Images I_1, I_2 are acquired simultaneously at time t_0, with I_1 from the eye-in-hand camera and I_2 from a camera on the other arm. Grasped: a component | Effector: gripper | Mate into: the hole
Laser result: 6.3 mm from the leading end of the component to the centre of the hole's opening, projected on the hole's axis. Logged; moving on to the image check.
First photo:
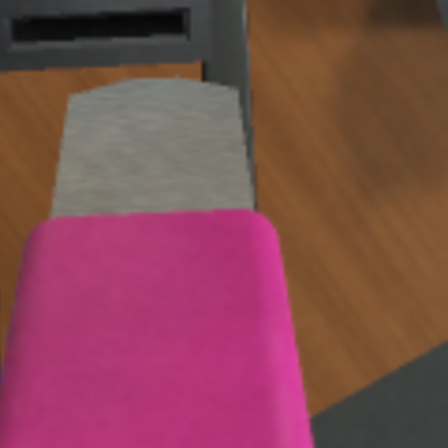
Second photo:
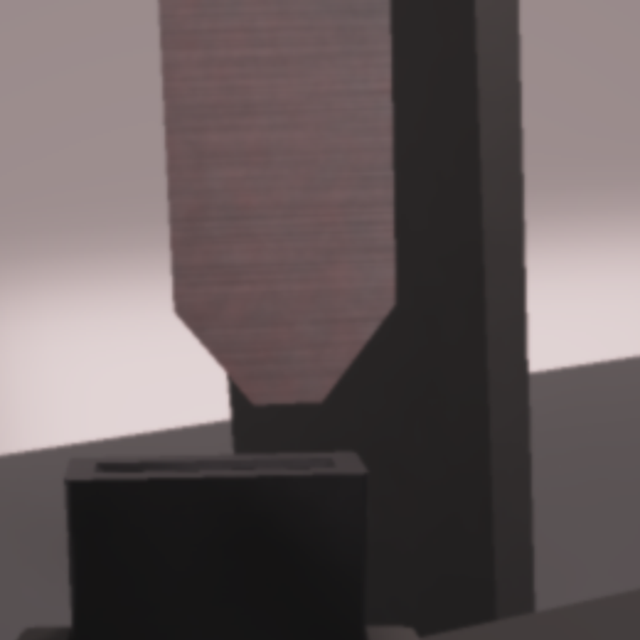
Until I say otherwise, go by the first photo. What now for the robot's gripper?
Tilt the component's rear end 5.6° away from the camera, pivoting on its tip. Shift the component 6.1 mm left and 4.4 mm toward the camera. Then slide it straight in.
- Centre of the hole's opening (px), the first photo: [97, 29]
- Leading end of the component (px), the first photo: [153, 81]
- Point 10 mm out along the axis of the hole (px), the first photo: [98, 57]
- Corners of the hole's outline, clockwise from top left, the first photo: [10, 22], [183, 13], [184, 36], [12, 45]
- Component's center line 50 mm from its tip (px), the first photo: [152, 209]
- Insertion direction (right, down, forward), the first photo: [-0.06, -0.47, 0.88]
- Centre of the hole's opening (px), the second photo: [215, 465]
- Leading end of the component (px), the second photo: [287, 403]
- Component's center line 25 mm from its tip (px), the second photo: [277, 96]
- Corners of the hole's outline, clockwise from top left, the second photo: [103, 464], [324, 459], [328, 466], [102, 471]
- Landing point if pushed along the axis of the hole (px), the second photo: [287, 474]
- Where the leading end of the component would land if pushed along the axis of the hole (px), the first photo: [152, 63]
